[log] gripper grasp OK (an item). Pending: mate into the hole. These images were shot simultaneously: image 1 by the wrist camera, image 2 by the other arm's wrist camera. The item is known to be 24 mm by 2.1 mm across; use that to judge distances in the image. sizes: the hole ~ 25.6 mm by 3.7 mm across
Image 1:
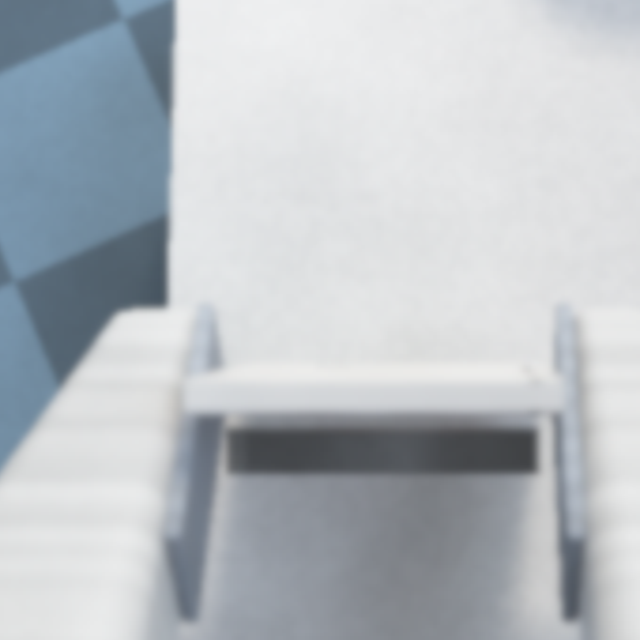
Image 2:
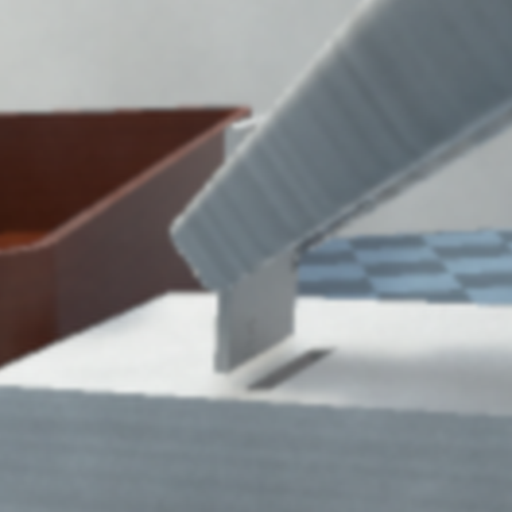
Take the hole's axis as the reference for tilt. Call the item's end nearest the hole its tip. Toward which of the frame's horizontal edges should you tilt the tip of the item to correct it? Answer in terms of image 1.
Toward the bottom edge
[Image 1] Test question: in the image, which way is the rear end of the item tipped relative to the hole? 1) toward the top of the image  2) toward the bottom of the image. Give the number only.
2
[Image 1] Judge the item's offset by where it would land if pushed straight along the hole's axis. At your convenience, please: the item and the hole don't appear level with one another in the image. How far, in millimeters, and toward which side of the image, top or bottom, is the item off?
Toward the top, 5.9 mm
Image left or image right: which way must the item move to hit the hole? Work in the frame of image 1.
Image left
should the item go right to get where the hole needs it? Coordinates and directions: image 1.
no
